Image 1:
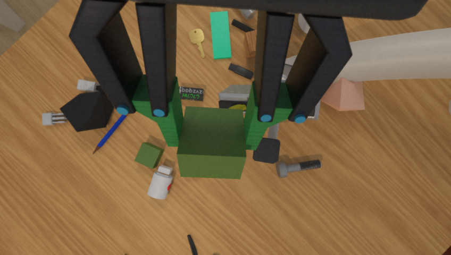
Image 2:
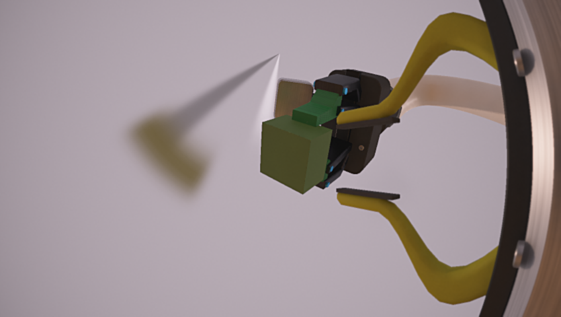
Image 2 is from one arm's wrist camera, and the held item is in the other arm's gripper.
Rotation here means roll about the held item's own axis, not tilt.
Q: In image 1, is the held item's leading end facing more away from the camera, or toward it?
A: Away
